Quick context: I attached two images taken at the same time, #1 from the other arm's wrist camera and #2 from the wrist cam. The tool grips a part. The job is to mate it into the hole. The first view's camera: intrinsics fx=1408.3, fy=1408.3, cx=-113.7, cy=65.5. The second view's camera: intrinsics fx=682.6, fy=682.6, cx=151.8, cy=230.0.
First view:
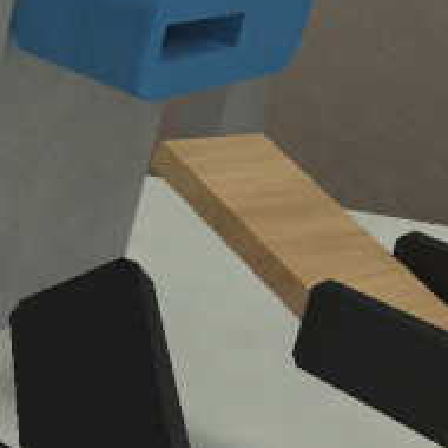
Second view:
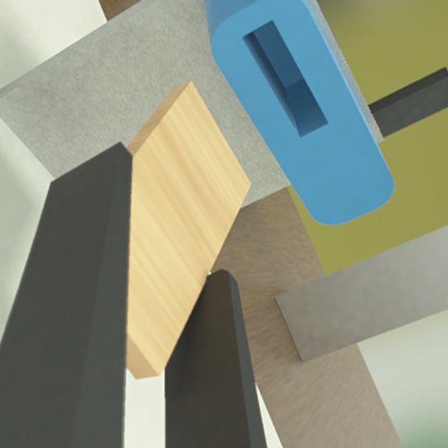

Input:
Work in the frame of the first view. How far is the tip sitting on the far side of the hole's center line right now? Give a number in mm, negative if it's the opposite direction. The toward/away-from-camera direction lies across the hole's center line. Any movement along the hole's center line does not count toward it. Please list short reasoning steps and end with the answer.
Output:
The first view: tip at (207, 147), hole at (202, 37)
The second view: tip at (212, 137), hole at (287, 82)
Let g be the gap along the axis, d the offset away from the first view's camera, and s the offset downward in the first view
s ≈ 22.3 mm
In the first view it looks 9.5 mm out along the axis: 0.91 g + 0.42 d - 0.02 s = 9.5
In the second view it looks 7.3 mm out along the axis: 0.5 g + 0.86 d - 0.09 s = 7.3
Solving: g = 8.1 mm, d = 6.1 mm
Final answer: 6.1
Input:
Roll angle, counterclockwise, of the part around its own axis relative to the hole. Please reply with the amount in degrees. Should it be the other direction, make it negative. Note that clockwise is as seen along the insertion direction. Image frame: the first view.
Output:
2
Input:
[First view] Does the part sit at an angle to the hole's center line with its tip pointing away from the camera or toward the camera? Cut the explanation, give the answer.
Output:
Away
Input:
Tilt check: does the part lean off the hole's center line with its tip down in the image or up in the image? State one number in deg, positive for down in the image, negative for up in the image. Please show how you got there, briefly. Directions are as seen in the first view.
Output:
Tip at (207, 147)
30 mm back along its center line: (299, 239)
If it were straight, that would be at (332, 200)
The difference has a component of 47.7 px down in the image
At about 4.82 px/mm, that's 47.7 / 4.82 = 9.9 mm
Its tail end leans asin(9.9 / 30) = 19° that way, so its tip points up in the image
Final answer: -19
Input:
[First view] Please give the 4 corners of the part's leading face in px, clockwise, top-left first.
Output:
(161, 140), (262, 132), (249, 154), (148, 163)
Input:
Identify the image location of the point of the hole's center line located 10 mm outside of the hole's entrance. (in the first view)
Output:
(243, 51)
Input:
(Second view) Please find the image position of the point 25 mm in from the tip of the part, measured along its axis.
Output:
(182, 186)
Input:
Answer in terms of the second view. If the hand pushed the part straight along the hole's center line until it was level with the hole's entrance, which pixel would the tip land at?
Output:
(210, 122)
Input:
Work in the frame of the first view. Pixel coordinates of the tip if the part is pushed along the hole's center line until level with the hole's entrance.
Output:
(176, 135)
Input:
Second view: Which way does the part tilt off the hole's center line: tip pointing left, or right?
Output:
Right
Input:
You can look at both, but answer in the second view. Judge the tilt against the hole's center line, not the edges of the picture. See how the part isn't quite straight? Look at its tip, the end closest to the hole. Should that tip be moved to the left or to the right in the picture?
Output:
Left
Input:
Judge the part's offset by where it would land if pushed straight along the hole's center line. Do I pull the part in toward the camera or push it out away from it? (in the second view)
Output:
Pull it in toward the camera, 6.7 mm.
